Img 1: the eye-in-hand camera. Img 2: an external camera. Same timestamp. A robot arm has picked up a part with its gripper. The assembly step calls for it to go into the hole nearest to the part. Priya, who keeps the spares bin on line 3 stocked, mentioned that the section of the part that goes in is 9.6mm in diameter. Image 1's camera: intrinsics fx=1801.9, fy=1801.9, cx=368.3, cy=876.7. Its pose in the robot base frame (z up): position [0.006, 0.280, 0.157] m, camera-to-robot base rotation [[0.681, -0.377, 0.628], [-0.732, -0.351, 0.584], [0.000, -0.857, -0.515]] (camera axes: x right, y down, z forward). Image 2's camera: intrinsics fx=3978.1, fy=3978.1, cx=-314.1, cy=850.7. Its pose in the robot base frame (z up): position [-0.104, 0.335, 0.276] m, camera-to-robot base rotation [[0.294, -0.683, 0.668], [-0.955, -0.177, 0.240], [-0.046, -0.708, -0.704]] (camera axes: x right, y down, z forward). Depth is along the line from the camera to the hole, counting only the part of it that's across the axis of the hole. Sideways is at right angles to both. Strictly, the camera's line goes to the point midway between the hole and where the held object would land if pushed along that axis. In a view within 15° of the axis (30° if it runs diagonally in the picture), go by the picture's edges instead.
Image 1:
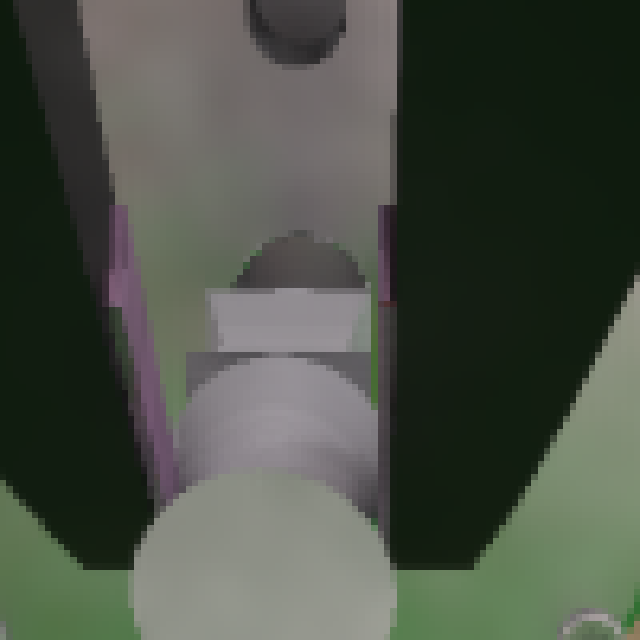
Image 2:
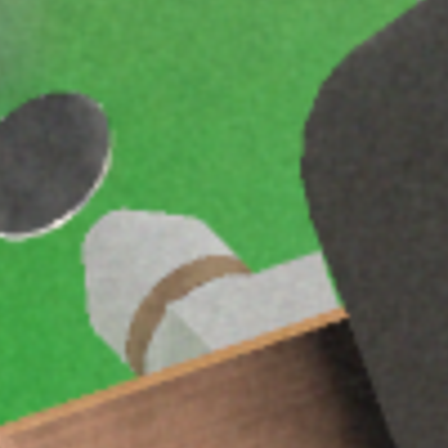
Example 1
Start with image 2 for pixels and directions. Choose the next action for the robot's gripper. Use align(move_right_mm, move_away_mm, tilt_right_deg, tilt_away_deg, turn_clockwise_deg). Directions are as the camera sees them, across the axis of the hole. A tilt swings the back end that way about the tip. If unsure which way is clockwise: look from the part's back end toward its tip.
align(-0.1, 0.1, 0, 0, 0)
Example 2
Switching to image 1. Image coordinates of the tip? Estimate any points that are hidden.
[297, 336]
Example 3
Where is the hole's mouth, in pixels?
[301, 307]
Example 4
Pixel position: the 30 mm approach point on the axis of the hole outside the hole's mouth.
[287, 419]
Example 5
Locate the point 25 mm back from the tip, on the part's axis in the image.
[284, 438]
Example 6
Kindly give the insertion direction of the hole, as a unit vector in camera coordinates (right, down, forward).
[0.00, -0.52, 0.86]
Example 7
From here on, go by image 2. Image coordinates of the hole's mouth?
[40, 166]
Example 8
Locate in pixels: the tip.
[112, 239]
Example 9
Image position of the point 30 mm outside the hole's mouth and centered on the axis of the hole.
[283, 416]
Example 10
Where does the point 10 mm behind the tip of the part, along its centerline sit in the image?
[193, 322]
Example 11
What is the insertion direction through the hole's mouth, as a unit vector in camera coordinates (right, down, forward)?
[-0.43, -0.62, 0.65]
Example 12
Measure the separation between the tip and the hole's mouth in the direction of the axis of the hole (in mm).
9.4
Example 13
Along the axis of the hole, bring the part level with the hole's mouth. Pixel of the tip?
[40, 164]
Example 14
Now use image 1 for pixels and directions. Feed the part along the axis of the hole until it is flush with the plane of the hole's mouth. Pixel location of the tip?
[301, 305]
